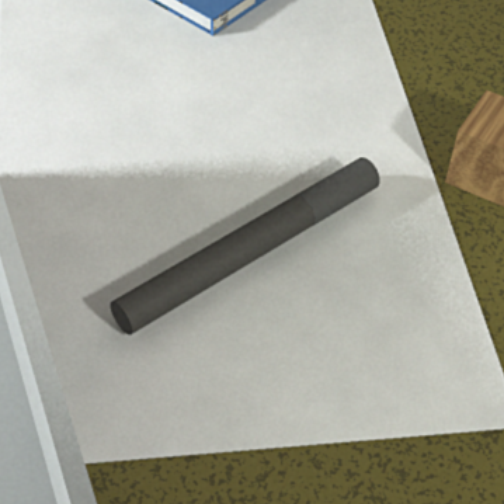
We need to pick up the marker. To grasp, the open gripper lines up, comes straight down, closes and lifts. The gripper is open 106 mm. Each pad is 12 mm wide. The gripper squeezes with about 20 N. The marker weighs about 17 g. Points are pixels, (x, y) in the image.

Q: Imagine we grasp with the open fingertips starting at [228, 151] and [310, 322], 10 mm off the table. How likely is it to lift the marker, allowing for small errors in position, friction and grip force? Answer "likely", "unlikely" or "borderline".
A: borderline
